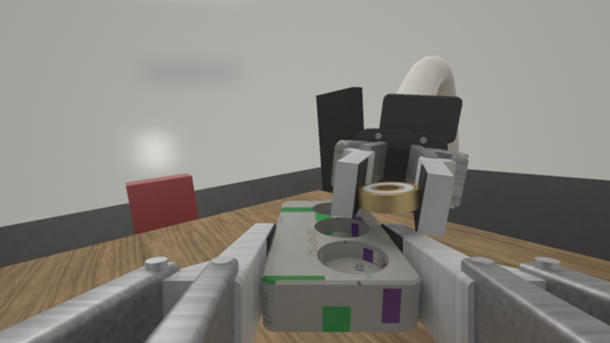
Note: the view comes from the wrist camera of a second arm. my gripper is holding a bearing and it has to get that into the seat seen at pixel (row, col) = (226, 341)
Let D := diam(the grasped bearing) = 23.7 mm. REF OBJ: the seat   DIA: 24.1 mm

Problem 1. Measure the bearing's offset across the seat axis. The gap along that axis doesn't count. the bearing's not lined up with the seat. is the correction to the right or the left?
to the left
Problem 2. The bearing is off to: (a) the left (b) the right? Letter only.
b
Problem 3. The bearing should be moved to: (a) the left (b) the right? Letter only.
a
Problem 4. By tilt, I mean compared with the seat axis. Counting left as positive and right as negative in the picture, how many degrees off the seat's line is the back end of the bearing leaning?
5°
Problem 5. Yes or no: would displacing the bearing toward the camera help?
No
